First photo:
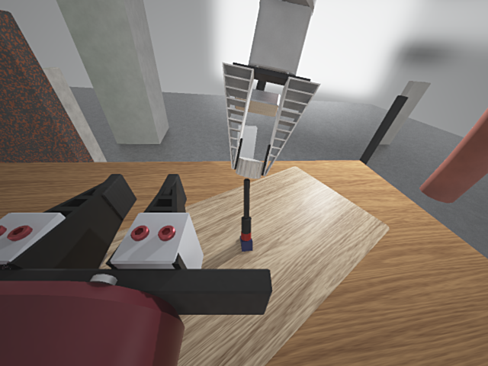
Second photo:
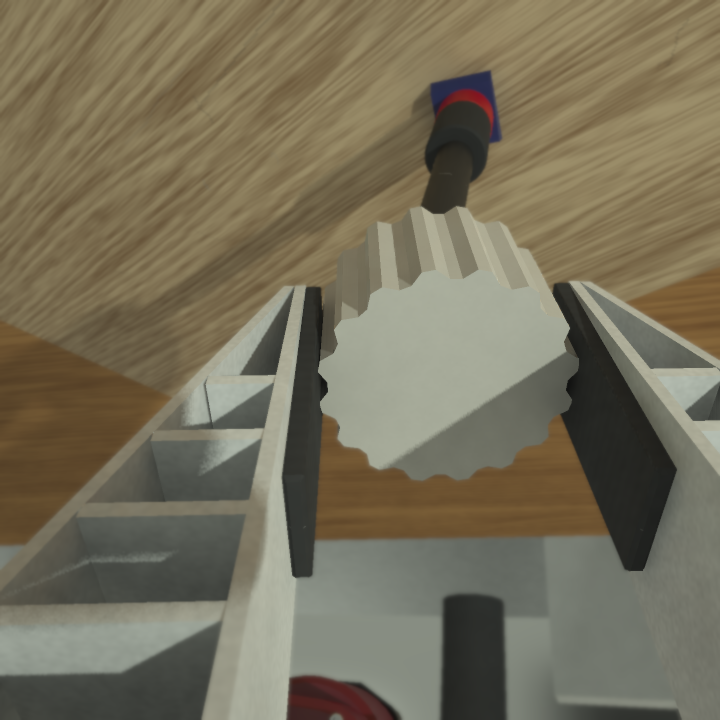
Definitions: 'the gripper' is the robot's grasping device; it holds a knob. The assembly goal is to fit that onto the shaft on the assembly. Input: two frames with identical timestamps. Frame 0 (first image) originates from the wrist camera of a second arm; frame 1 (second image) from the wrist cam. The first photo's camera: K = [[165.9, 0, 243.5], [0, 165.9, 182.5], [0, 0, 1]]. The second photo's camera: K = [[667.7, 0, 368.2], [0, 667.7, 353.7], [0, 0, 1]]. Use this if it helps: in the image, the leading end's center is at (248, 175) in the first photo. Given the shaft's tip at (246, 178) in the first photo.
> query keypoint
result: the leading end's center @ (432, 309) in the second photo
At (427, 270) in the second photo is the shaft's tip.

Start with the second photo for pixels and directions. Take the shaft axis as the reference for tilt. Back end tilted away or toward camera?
toward
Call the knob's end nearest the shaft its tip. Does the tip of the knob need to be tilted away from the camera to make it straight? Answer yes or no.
no
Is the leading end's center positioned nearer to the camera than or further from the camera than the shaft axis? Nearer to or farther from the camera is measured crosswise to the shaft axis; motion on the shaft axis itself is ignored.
further
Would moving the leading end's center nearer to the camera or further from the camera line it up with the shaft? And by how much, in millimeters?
3.4 mm nearer
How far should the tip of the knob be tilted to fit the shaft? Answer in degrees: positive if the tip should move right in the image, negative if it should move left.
+11°
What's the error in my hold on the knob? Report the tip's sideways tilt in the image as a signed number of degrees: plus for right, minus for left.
-11°
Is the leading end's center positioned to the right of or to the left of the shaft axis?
right
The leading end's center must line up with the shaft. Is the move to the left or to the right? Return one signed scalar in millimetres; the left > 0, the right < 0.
2.2
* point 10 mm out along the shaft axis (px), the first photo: (247, 171)
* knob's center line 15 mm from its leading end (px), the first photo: (250, 164)
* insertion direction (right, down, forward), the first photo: [-0.01, 0.97, 0.24]
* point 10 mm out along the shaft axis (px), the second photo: (419, 300)
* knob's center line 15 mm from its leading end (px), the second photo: (442, 361)
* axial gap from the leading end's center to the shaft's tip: 6.0 mm
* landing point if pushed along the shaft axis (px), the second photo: (436, 291)
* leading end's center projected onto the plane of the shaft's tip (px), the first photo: (248, 179)
